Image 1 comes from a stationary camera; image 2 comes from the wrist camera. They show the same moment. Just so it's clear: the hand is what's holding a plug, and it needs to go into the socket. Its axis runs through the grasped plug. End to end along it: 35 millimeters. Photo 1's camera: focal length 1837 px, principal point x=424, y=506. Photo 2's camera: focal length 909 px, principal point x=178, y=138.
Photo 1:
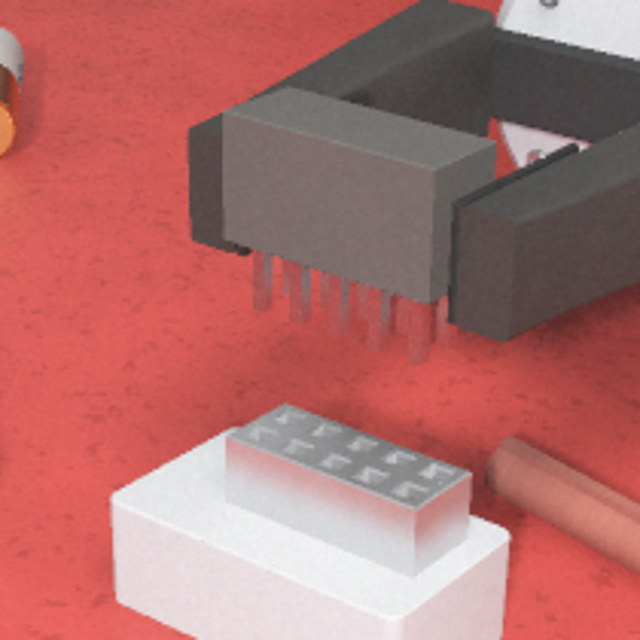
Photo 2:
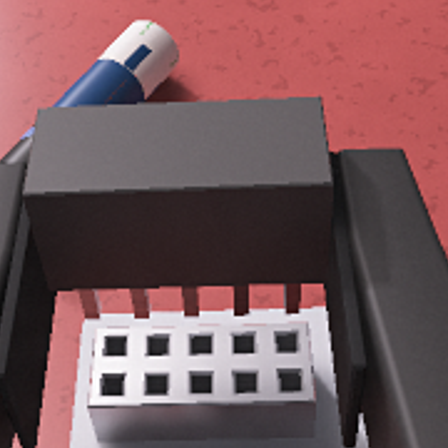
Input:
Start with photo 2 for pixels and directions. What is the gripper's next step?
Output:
It's lined up and straight, so guide it straight in.
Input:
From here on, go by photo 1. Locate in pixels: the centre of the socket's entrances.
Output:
x=347, y=453
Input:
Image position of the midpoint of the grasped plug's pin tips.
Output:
x=353, y=326
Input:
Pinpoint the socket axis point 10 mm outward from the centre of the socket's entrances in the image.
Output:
x=348, y=401
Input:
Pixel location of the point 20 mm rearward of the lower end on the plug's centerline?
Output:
x=355, y=212
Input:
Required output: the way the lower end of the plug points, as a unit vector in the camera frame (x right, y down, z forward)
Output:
[-0.04, 0.86, 0.50]
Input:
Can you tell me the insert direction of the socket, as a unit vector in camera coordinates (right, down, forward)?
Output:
[-0.04, 0.87, 0.50]
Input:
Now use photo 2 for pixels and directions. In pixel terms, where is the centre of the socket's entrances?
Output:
x=200, y=362
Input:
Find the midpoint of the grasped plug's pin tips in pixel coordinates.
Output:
x=192, y=290
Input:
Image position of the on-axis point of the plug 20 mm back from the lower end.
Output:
x=184, y=211
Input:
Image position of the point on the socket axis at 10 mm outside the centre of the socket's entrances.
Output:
x=197, y=332
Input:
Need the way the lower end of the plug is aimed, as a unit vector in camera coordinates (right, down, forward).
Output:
[0.07, 0.70, 0.71]
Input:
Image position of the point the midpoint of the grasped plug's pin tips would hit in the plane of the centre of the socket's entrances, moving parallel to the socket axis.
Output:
x=200, y=365
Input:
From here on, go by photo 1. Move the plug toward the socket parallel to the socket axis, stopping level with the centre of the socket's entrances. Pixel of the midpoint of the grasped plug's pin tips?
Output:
x=349, y=452
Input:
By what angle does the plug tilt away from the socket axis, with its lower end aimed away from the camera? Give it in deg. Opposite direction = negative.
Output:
0
